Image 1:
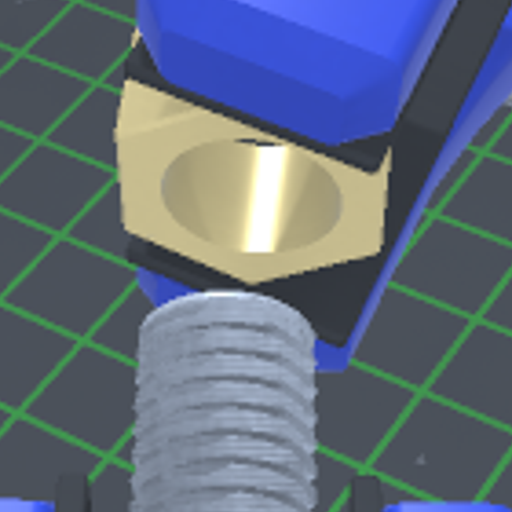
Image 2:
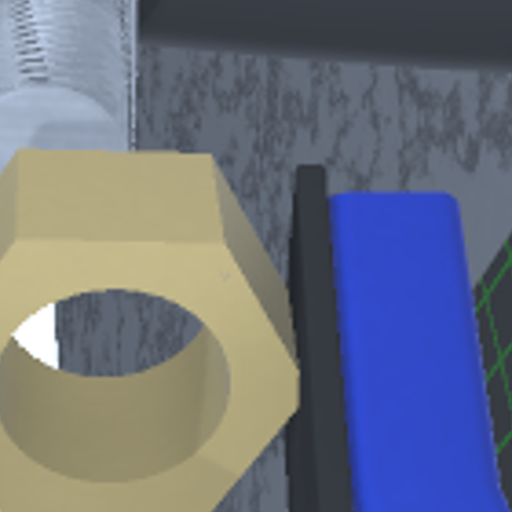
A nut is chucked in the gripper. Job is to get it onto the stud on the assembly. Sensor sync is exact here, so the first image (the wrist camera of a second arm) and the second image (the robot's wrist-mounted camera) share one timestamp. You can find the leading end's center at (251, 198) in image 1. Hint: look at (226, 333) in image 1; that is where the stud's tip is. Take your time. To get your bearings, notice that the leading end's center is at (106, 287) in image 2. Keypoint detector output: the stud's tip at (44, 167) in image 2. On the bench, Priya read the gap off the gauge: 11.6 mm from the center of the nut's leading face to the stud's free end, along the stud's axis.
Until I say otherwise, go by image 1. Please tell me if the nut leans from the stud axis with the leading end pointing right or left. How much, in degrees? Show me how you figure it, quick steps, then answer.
Leading end at (251, 198)
10 mm back along its center line: (269, 72)
If it were straight, that would be at (253, 65)
The difference has a component of 16.3 px right
At about 16.0 px/mm, that's 16.3 / 16.0 = 1.0 mm
Its back end leans asin(1.0 / 10) = 6° that way, so its leading end points left
=> 6° left

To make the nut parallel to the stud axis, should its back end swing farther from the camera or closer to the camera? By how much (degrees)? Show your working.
Leading end at (251, 198)
10 mm back along its center line: (269, 72)
If it were straight, that would be at (253, 65)
The difference has a component of 5.8 px farther from the camera
At about 10.04 px/mm, that's 5.8 / 10.04 = 0.6 mm
Its back end leans asin(0.6 / 10) = 3° that way, so its leading end points closer to the camera
=> 3° closer

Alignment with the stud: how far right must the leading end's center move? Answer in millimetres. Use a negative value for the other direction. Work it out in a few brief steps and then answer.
Leading end at (251, 198), stud at (226, 333)
Gap along the axis ≈ 11.6 mm
Pushed straight on, it lands at (249, 367)
Its miss has a component of 23.2 px right
Scale that way ≈ 17.81 px/mm
Offset = 23.2 / 17.81 = 1.3 mm
=> -1.3

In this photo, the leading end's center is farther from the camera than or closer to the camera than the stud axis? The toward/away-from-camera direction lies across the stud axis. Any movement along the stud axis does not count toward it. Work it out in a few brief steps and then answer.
Image 1: leading end at (251, 198), stud at (226, 333)
Image 2: leading end at (106, 287), stud at (44, 167)
Let g be the gap along the axis, d the offset away from image 1's camera, and s the offset to the right in image 1
s ≈ 1.3 mm
In image 1 it looks 8.1 mm out along the axis: 0.86 g - 0.51 d = 8.1
In image 2 it looks 3.9 mm across the axis (right is positive): 0.99 d + 0.1 s = 3.9
Solving: g = 11.7 mm, d = 3.8 mm
=> Farther
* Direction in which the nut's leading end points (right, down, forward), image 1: [-0.11, 0.84, -0.52]
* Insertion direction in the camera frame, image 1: [-0.01, 0.88, -0.48]
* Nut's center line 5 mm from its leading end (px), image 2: (109, 345)
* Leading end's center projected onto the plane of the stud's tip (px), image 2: (111, 191)
